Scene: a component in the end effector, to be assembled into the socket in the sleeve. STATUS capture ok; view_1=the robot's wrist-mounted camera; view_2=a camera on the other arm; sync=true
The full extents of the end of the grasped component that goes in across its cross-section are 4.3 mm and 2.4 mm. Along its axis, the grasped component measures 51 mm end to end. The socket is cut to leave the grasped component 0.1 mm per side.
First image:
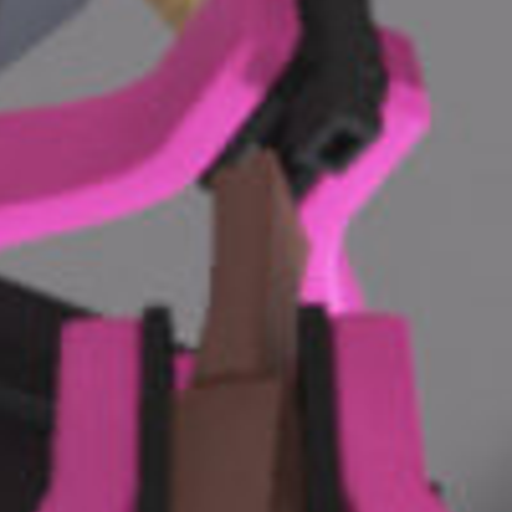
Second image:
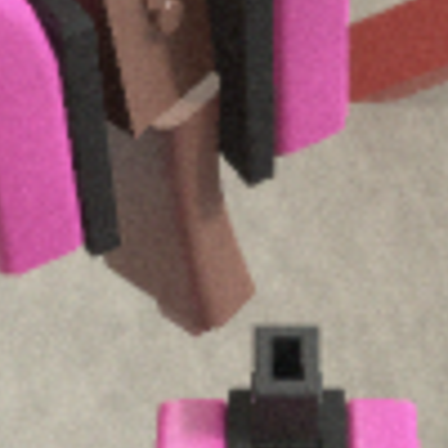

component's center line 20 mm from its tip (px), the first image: (252, 330)
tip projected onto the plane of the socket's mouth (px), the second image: (192, 359)

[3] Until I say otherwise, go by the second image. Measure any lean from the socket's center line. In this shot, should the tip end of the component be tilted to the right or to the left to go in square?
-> It should be tilted to the left.

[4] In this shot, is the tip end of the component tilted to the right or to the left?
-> It's tilted to the right.
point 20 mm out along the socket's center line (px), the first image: (349, 309)
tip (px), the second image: (188, 318)
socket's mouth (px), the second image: (286, 357)
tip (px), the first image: (266, 165)
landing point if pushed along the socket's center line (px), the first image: (264, 119)
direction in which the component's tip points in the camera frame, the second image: [0.09, 0.80, 0.59]

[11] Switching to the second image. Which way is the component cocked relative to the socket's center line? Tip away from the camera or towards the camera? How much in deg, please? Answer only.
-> 0.1 degrees away

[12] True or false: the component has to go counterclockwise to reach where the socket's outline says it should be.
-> False.

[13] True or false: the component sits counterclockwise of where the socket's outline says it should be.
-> True.
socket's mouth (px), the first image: (337, 148)
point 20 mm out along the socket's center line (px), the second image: (286, 210)

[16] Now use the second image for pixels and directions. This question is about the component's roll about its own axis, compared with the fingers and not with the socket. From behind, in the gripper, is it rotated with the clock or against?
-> against

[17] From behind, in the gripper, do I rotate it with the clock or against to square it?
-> with
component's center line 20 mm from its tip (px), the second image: (152, 160)

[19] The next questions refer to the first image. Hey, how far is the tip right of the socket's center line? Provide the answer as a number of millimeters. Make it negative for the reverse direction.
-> -7

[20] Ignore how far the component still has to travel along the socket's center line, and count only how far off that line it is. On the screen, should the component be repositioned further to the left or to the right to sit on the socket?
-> It should be repositioned further to the right.
